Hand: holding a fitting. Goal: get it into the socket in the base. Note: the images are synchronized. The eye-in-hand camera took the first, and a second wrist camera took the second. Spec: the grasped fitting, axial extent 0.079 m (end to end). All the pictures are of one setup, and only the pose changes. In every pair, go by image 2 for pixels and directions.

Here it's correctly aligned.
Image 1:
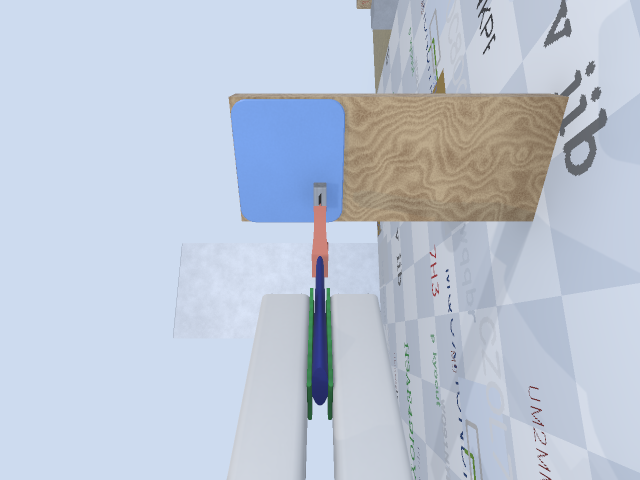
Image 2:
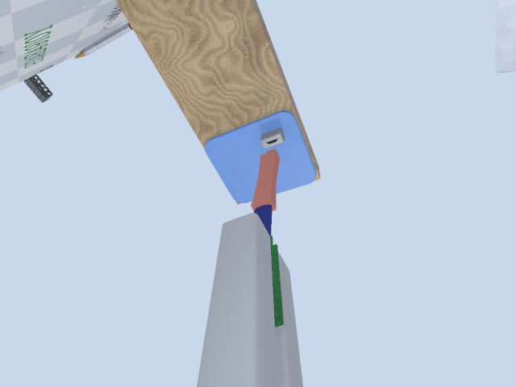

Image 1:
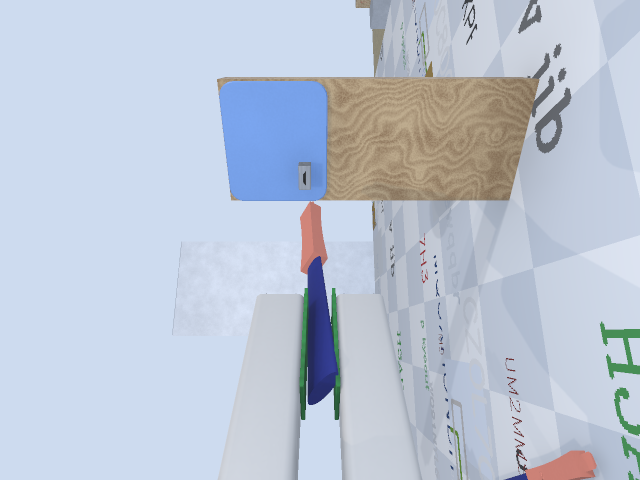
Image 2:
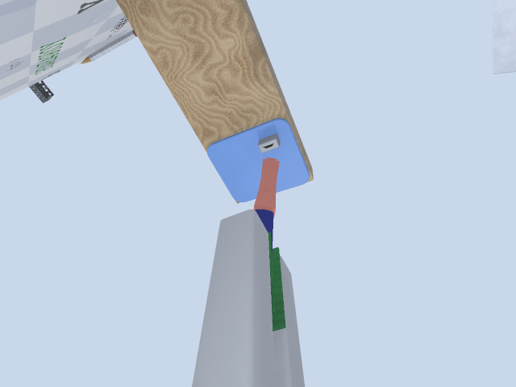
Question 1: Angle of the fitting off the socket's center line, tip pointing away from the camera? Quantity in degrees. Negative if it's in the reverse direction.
3.3
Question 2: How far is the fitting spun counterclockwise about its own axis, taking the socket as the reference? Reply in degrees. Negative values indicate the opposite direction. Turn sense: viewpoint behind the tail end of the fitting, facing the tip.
-30.7
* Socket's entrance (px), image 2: (268, 146)
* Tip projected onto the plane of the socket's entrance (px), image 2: (274, 139)
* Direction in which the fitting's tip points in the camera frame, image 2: [0.10, -0.53, 0.84]
